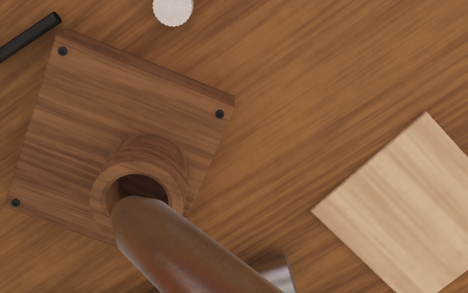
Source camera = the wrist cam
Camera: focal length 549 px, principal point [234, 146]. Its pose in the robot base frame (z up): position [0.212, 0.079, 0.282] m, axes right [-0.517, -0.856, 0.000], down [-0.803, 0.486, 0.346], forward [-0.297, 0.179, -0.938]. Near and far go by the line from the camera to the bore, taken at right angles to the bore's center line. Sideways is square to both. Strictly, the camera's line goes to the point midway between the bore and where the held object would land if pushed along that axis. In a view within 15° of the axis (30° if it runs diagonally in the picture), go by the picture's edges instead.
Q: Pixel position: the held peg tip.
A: [129, 214]
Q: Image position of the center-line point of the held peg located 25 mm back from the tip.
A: [157, 239]
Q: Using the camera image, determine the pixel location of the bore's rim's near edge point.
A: [146, 177]
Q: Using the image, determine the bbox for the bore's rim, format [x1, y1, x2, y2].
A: [104, 175, 168, 233]
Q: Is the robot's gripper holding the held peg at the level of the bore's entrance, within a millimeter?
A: No
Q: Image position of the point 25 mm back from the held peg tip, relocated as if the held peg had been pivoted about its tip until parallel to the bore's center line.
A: [117, 245]
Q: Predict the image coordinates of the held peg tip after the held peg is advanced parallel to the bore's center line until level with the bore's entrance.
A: [136, 197]
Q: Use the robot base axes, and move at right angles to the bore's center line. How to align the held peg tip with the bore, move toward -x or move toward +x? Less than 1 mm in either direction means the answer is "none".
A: -x
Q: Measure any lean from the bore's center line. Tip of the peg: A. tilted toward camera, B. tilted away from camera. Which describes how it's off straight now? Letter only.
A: B
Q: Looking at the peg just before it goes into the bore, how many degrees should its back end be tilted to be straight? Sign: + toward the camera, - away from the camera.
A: -15°
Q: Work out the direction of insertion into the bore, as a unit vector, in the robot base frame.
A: [0.00, 0.00, -1.00]
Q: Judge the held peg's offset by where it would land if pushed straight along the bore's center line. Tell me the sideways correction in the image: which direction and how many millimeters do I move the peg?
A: Right, 1 mm
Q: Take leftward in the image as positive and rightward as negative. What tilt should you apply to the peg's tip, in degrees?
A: -32°
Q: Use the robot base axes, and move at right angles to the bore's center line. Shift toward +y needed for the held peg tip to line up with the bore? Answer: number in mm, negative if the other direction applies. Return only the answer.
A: +2
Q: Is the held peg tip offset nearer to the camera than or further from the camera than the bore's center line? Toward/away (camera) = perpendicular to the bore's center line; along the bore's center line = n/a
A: Nearer
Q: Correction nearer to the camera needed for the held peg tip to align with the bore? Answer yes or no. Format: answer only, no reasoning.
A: No
